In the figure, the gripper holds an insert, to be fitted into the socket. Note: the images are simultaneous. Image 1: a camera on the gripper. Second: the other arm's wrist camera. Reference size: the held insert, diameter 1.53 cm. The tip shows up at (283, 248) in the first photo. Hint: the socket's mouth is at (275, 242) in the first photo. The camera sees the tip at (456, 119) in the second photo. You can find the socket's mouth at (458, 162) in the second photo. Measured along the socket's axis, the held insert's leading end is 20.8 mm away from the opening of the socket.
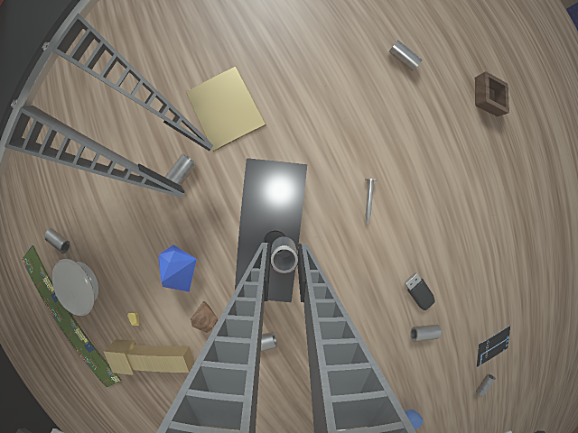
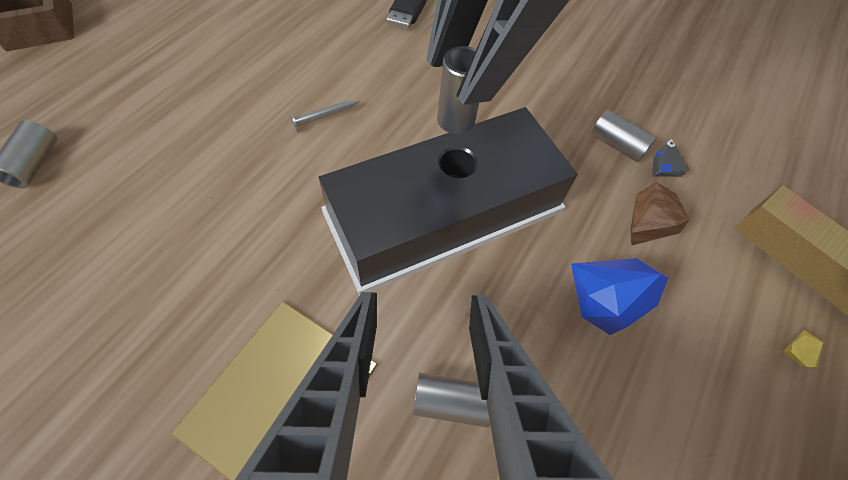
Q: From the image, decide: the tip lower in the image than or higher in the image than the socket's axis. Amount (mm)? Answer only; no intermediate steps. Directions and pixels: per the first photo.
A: higher, 0.2 mm
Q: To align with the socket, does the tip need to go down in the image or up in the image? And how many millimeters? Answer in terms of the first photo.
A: down, 0.2 mm
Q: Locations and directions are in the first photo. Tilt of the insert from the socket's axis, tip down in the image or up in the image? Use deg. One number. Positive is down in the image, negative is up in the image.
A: 0.0
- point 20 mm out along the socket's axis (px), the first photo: (274, 248)
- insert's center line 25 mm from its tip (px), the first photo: (284, 258)
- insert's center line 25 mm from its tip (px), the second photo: (464, 67)
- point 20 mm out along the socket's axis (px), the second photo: (464, 129)
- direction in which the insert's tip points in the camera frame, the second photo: [-0.05, 0.48, 0.87]
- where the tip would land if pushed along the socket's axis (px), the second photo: (450, 153)
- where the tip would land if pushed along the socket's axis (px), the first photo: (283, 242)
